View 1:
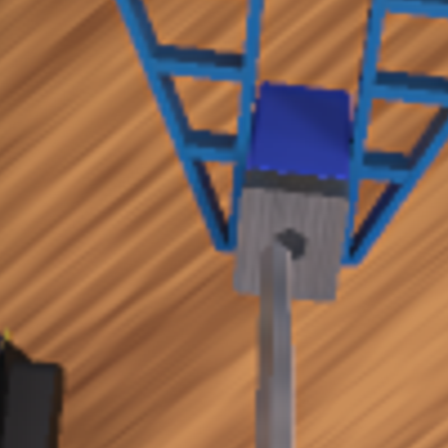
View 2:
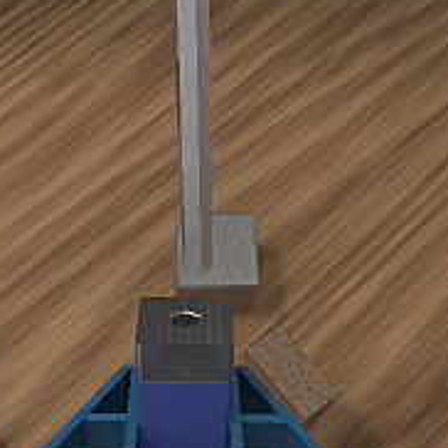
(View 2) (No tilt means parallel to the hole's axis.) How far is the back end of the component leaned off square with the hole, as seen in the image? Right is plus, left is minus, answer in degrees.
-2°
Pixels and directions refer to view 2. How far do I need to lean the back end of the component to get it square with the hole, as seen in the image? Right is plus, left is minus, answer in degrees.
2°
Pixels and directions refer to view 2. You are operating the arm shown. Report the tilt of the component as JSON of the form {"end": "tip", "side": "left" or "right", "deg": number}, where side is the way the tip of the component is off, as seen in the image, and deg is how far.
{"end": "tip", "side": "right", "deg": 2}
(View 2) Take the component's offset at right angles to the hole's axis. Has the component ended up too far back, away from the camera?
No
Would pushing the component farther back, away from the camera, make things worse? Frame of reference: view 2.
No
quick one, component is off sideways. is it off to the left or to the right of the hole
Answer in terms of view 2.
to the right
